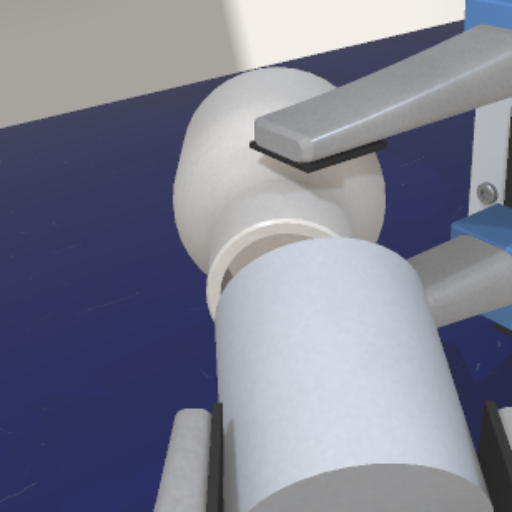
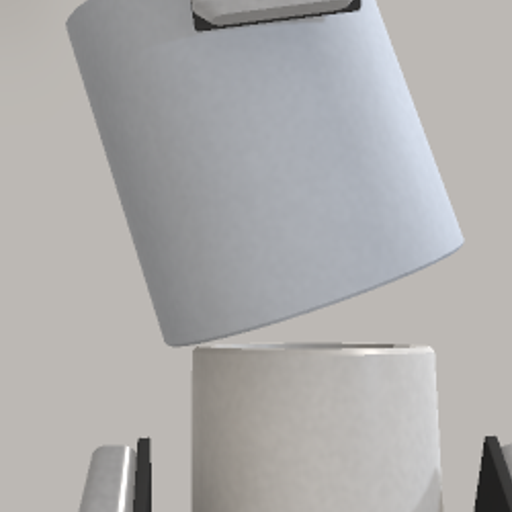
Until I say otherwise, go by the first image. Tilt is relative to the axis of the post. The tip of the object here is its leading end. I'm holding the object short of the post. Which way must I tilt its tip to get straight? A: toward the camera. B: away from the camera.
B

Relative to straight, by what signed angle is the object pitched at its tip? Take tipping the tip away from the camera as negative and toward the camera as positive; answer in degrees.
+19°

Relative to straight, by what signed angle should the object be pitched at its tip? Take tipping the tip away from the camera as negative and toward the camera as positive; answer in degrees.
-19°

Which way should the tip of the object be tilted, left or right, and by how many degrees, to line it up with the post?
Right, 2 degrees

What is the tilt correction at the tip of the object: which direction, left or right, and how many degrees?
Right, 2°

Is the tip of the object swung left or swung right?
It's swung left.

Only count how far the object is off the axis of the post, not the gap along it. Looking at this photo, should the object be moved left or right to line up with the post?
It should be moved left.

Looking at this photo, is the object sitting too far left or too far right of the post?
It's sitting too far right.

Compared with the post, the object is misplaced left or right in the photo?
Right
